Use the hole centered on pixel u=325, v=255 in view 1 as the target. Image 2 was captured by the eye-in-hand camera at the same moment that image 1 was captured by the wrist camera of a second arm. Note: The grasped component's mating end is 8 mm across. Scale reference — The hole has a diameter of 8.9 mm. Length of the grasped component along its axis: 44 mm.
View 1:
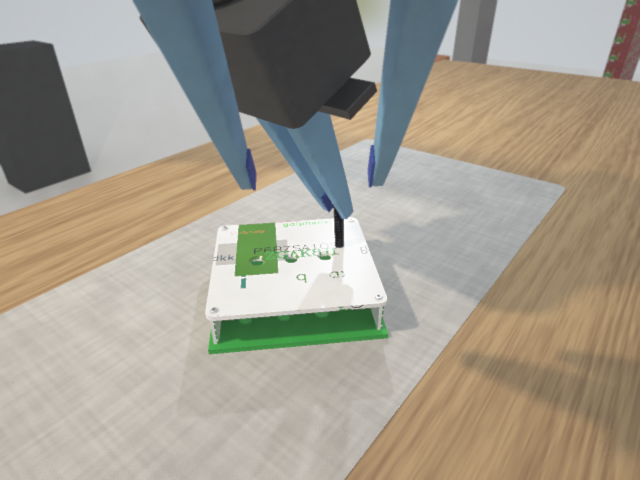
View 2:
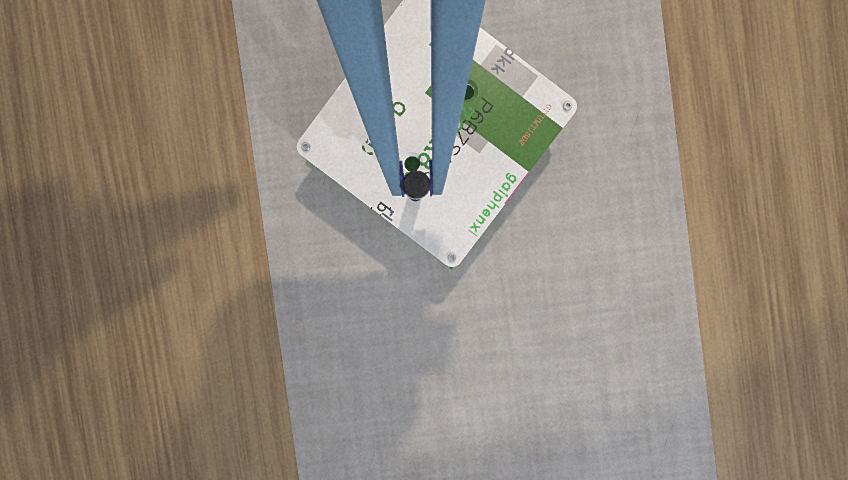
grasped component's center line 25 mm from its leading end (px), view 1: (338, 216)
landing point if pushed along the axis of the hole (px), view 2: (415, 194)
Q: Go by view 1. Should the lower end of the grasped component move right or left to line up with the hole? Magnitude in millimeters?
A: left, 10.7 mm
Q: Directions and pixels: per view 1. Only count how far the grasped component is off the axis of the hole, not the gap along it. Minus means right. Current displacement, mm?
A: -10.7 mm
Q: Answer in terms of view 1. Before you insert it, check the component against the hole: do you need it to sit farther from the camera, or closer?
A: Closer
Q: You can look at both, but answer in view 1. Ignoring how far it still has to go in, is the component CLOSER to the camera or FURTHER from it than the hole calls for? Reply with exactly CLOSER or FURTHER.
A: FURTHER
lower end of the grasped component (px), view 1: (339, 245)
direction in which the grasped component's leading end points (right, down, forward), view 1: [0.04, 0.86, 0.50]
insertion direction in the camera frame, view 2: [0.01, -0.02, 1.00]
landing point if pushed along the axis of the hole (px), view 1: (339, 245)
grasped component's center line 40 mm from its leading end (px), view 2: (416, 185)
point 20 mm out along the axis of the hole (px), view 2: (410, 156)
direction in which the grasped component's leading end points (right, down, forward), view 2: [-0.03, -0.02, 1.00]
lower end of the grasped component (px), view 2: (415, 194)
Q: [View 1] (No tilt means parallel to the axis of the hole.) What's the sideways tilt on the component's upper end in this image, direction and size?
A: Left, 2°
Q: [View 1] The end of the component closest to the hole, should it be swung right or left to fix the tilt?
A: It should be swung left.
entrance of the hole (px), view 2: (411, 163)
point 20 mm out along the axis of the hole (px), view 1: (325, 232)
